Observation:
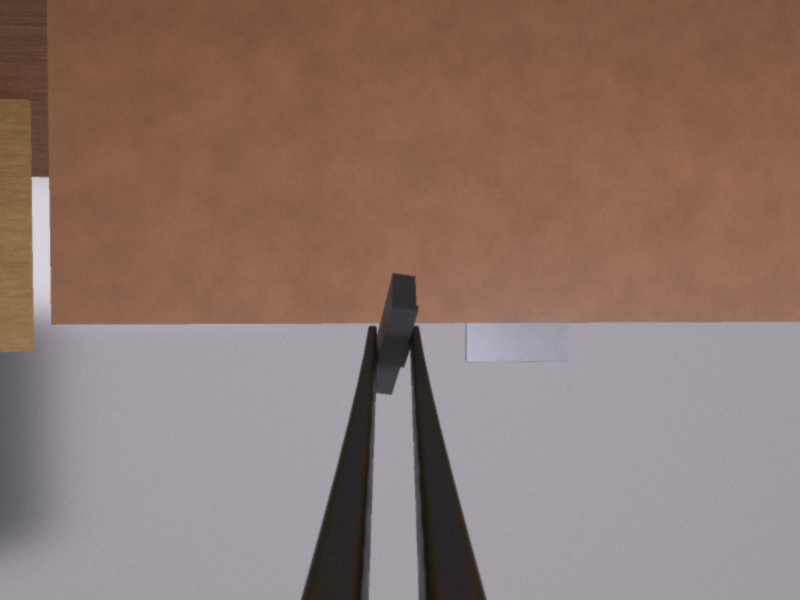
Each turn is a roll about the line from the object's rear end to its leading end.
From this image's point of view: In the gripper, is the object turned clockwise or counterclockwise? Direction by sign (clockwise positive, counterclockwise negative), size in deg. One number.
+11.0
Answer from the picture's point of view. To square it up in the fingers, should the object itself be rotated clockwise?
no
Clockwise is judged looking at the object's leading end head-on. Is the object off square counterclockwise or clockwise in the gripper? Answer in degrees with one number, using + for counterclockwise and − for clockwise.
+11.0
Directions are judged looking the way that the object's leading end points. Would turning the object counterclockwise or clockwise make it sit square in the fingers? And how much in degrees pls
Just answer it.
counterclockwise, 11.0°
